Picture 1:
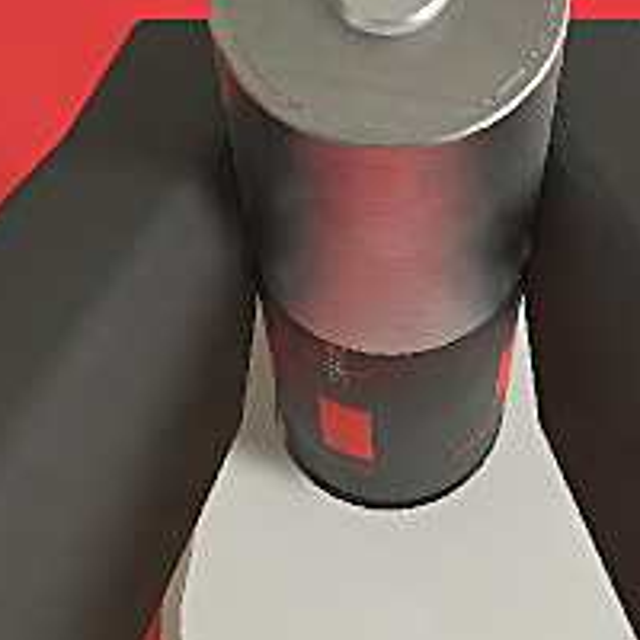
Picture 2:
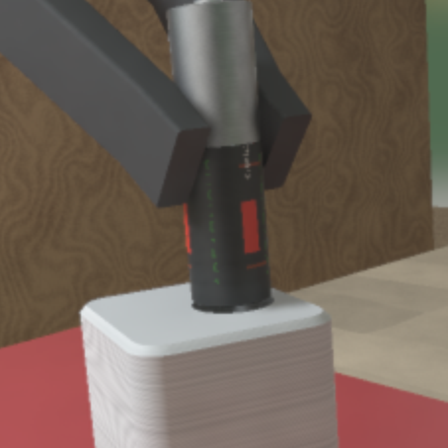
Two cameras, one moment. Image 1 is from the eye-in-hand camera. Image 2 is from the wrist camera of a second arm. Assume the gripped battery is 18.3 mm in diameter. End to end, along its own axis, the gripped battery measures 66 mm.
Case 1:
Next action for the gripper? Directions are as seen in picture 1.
It's lined up and straight, so slide it straight in.

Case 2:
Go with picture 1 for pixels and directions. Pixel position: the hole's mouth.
[389, 395]

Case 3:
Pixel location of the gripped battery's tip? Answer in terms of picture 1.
[391, 390]

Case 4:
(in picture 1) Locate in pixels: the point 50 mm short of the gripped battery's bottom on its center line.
[389, 115]

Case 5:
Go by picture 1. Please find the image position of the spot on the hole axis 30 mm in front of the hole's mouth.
[388, 254]

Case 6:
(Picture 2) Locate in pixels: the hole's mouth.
[232, 302]

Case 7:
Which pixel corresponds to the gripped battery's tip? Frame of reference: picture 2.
[231, 297]

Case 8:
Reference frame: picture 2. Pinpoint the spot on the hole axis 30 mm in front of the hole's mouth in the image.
[222, 172]

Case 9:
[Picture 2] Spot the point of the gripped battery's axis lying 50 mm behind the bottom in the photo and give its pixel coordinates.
[214, 75]

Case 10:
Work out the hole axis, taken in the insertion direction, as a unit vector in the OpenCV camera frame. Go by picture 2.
[0.10, 0.98, 0.19]

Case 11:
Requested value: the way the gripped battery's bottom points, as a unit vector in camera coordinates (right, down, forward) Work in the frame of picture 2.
[0.09, 0.98, 0.18]

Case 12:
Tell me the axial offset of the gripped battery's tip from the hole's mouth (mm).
1.2 mm

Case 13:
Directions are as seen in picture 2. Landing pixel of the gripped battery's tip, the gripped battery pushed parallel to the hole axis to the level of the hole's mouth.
[232, 302]

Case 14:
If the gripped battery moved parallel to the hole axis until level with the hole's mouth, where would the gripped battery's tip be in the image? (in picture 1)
[391, 395]

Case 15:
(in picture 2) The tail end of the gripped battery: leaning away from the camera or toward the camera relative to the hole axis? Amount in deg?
0°
